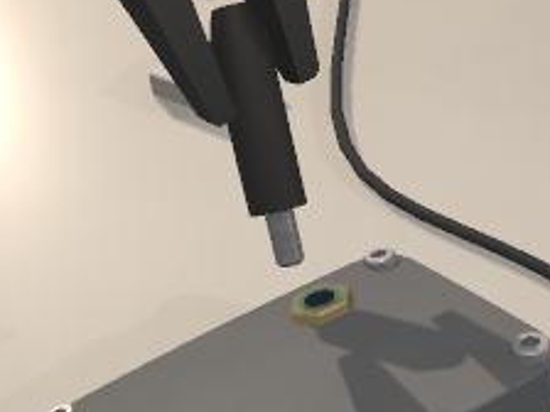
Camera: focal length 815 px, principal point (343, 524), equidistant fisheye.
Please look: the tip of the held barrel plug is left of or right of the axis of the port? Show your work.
Tip at (291, 264), port at (319, 298)
Gap along the axis ≈ 7.7 mm
Pushed straight in, it lands at (301, 298)
Its miss has a component of 16.9 px left
Scale that way ≈ 5.18 px/mm
Offset = 16.9 / 5.18 = 3.3 mm
Answer: left
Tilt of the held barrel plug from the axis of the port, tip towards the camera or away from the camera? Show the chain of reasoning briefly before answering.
If it were straight, the held barrel plug would be seen about 65° from end-on
It's seen about 80° from end-on
Its back end leans 80 - 65 = 15° away from the camera, so its tip points towards the camera
Answer: towards
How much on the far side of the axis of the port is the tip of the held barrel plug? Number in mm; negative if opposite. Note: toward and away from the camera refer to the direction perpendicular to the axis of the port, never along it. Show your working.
Tip at (291, 264), port at (319, 298)
Gap along the axis ≈ 7.7 mm
Pushed straight in, it lands at (301, 298)
Its miss has a component of 4.1 px away from the camera
Scale that way ≈ 2.36 px/mm
Offset = 4.1 / 2.36 = 1.7 mm
Answer: +1.7
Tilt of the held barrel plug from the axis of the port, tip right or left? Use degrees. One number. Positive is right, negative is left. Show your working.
Tip at (291, 264)
50 mm back along its center line: (231, 10)
If it were straight, that would be at (214, 14)
The difference has a component of 17.2 px right
At about 5.84 px/mm, that's 17.2 / 5.84 = 2.9 mm
Its back end leans asin(2.9 / 50) = 3° that way, so its tip points left
Answer: -3
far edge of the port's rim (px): (317, 291)
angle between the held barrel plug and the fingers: 22°
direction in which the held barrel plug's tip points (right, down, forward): [0.20, 0.86, 0.47]
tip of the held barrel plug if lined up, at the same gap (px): (309, 263)
